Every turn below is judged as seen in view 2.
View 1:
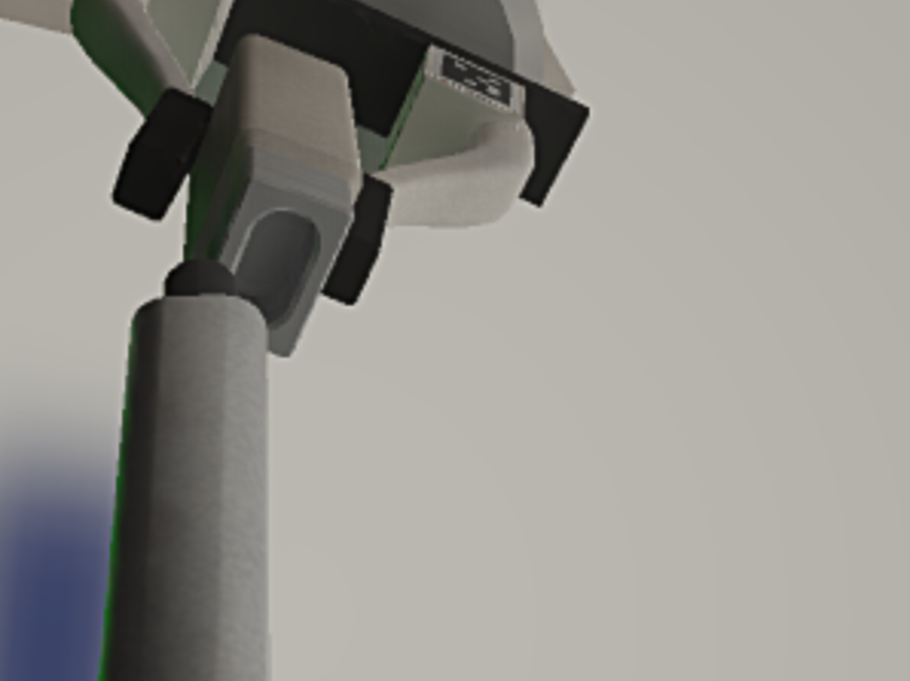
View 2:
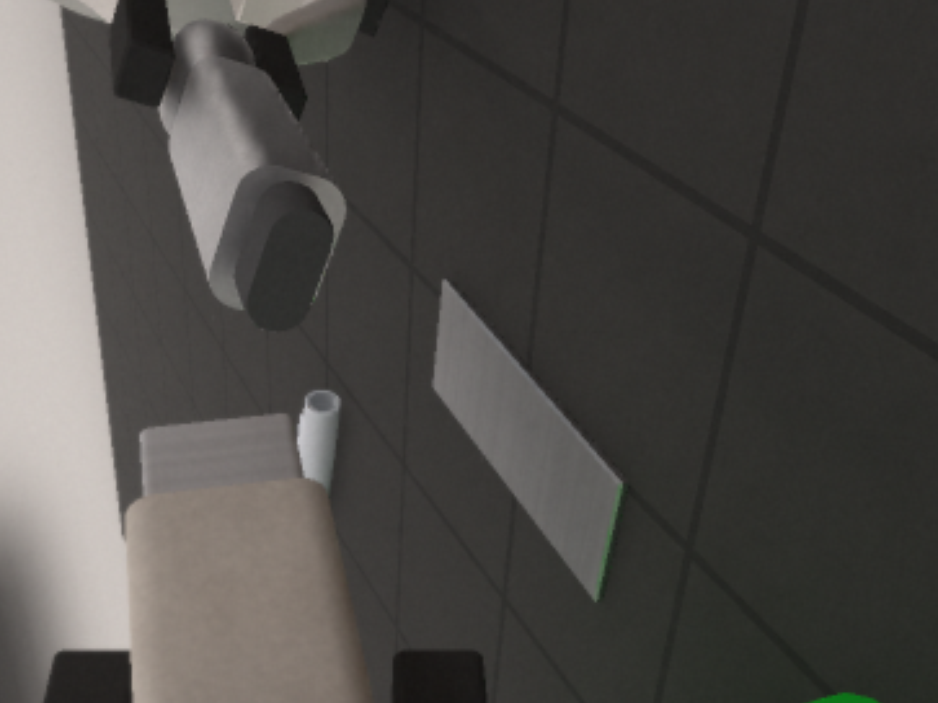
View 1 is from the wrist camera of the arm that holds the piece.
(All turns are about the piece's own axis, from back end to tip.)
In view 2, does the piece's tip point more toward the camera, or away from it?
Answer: toward

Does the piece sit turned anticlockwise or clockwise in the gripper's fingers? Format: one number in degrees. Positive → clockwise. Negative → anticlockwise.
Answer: 0

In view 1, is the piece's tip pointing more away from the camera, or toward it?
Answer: away
